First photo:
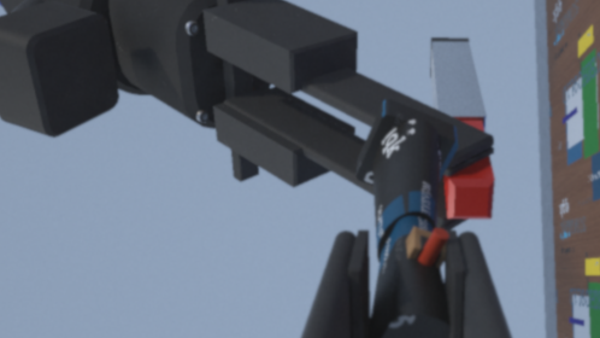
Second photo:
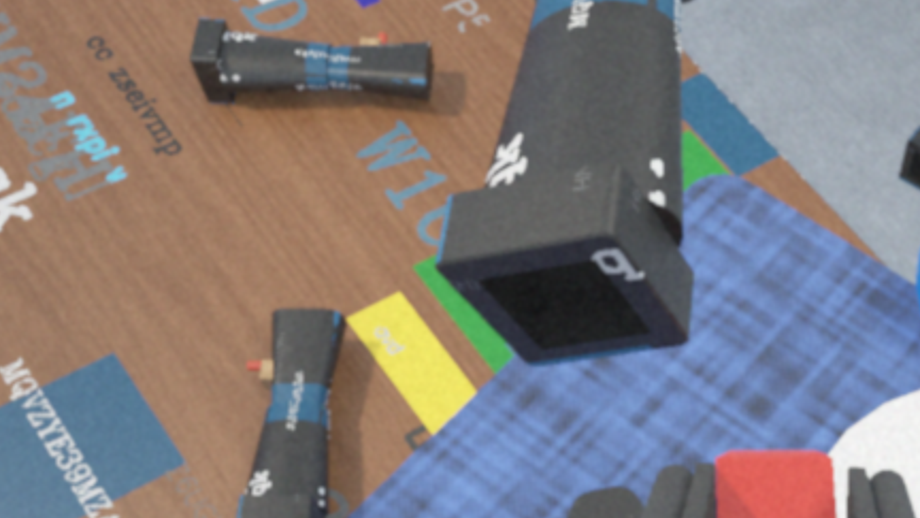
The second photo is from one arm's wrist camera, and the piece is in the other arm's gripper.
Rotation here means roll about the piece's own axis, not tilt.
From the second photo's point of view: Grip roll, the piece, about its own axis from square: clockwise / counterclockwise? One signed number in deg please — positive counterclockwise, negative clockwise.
23
